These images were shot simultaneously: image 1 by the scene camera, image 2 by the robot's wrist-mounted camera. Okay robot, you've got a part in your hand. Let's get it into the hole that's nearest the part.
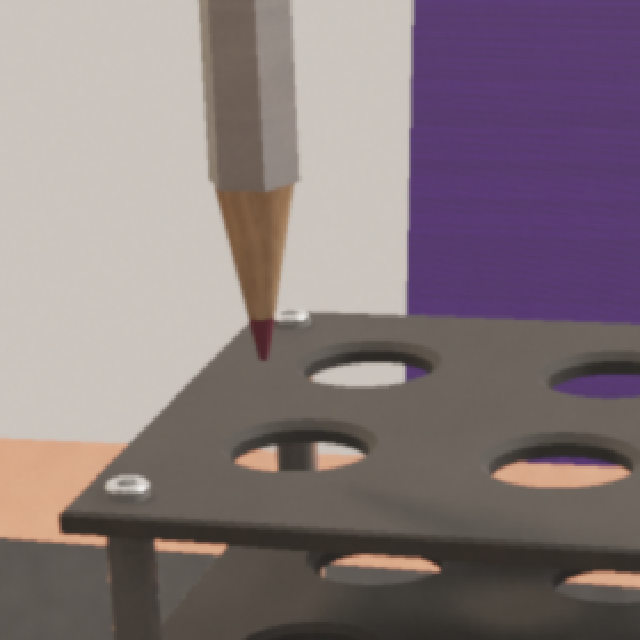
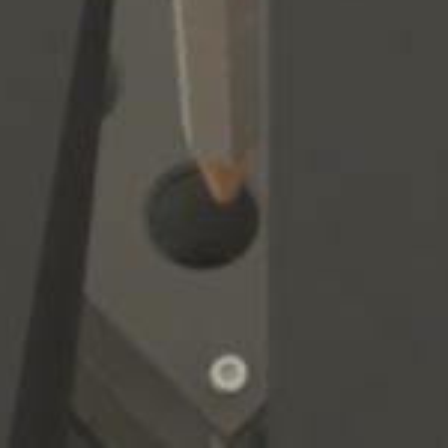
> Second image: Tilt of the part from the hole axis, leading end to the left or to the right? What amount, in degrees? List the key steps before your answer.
Leading end at (226, 210)
30 mm back along its center line: (219, 80)
If it were straight, that would be at (221, 82)
The difference has a component of 1.9 px to the left
At about 8.87 px/mm, that's 1.9 / 8.87 = 0.2 mm
Its back end leans asin(0.2 / 30) = 0° that way
Answer: 0°
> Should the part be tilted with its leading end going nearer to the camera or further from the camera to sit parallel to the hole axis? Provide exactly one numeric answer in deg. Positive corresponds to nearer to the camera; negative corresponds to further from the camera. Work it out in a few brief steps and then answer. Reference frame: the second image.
If it were straight, the part would be seen about 28° from end-on
It's seen about 28° from end-on
Its back end leans 28 - 28 = 0°
Answer: 0
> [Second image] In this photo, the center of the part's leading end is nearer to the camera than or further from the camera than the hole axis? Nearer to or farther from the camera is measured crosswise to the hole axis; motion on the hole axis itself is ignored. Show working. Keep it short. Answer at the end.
The second image: leading end at (226, 210), hole at (204, 214)
The first image: leading end at (263, 359), hole at (299, 444)
Let g be the gap along the axis, d the offset away from the second image's camera, and s the offset to the right in the second image
s ≈ 2.8 mm
In the second image it looks 0.4 mm out along the axis: 0.46 g + 0.89 d - 0.01 s = 0.4
In the first image it looks 8.8 mm out along the axis: 0.94 g + 0.17 d - 0.29 s = 8.8
Solving: g = 11.2 mm, d = -5.3 mm
Answer: nearer
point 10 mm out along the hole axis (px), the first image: (294, 353)
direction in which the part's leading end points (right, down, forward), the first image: [0.09, 0.96, 0.28]
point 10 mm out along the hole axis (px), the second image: (202, 176)
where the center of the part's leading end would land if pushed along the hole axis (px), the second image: (227, 251)
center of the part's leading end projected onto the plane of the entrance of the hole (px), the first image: (269, 462)
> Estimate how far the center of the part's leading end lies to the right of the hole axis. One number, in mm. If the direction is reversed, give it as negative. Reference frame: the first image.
-3.1
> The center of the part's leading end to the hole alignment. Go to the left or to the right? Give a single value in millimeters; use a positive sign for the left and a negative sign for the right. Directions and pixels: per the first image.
-3.1
